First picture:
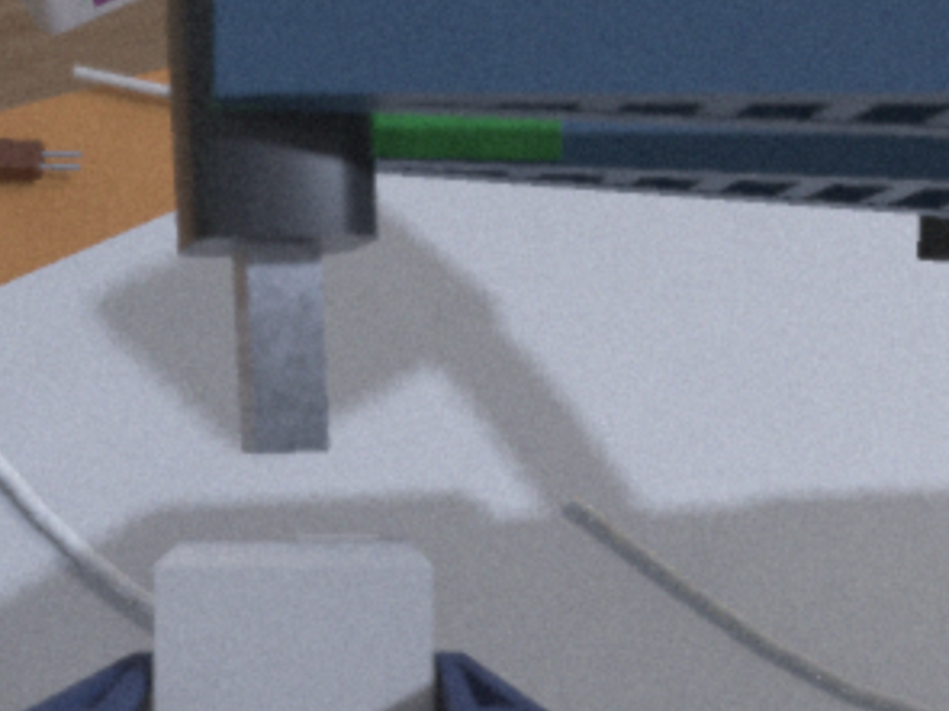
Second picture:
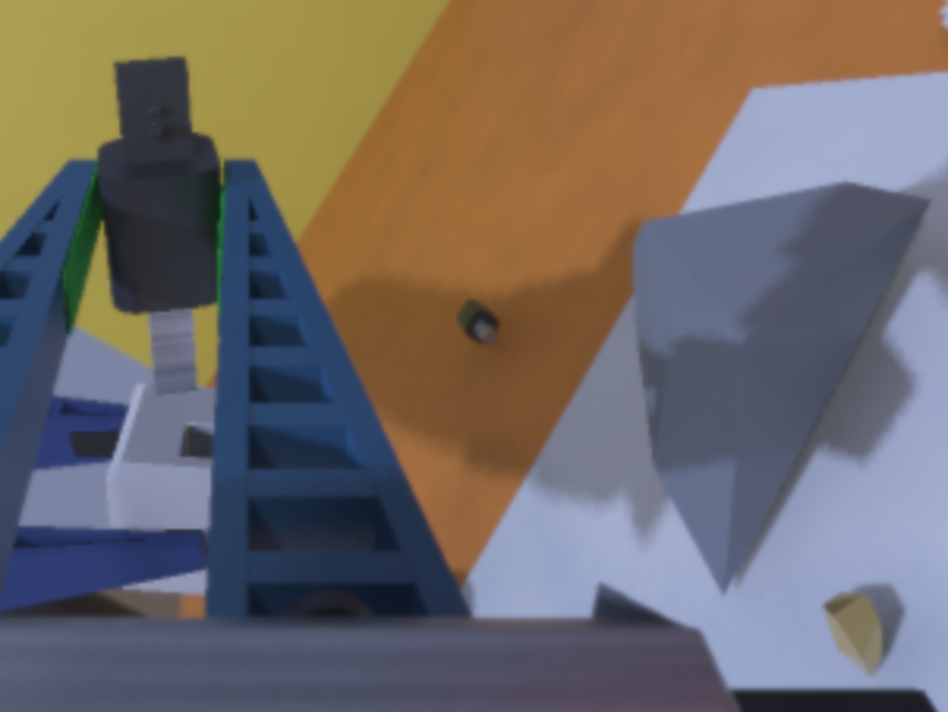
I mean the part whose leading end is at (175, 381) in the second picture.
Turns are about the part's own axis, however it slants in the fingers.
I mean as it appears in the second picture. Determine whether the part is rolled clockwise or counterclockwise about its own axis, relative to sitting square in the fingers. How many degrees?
Counterclockwise, 9°
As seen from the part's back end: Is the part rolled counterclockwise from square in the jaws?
Yes
